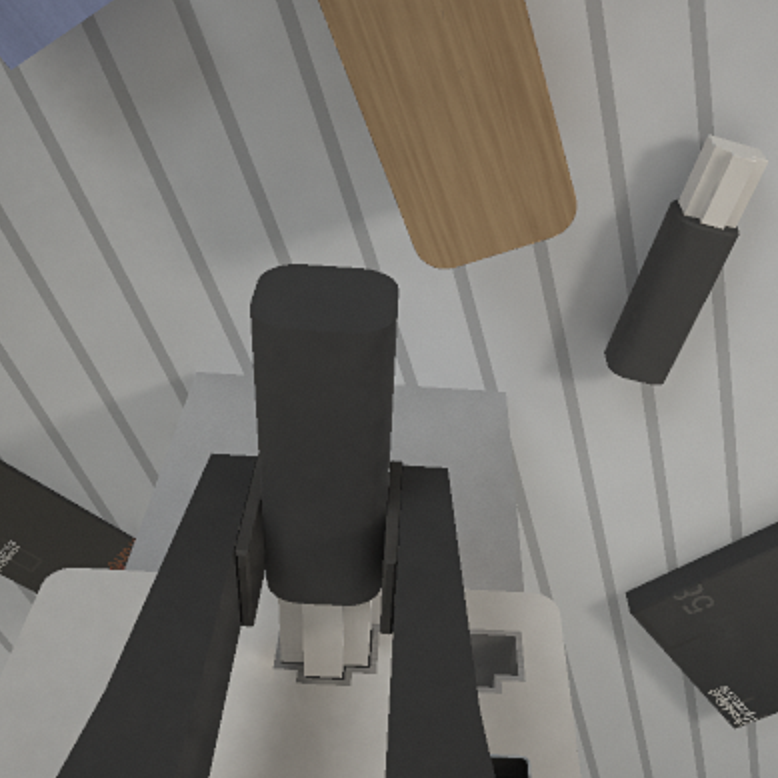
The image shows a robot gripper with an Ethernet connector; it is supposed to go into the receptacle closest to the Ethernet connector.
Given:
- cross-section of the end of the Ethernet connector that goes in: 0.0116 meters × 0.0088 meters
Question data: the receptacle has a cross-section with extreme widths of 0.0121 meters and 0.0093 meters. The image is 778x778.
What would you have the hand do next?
It's lined up and straight, so slide it straight in.
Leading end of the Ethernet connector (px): (326, 645)
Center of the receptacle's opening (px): (328, 645)
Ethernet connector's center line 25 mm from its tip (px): (326, 510)
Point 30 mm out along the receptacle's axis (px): (328, 479)
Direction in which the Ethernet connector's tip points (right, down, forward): [-0.07, 0.77, 0.64]
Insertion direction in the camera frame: [-0.07, 0.77, 0.64]
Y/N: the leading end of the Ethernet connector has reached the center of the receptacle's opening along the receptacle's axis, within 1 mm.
Yes
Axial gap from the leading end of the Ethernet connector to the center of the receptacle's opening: 0.2 mm
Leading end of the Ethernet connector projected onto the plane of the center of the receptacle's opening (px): (326, 646)
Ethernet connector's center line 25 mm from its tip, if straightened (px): (326, 510)
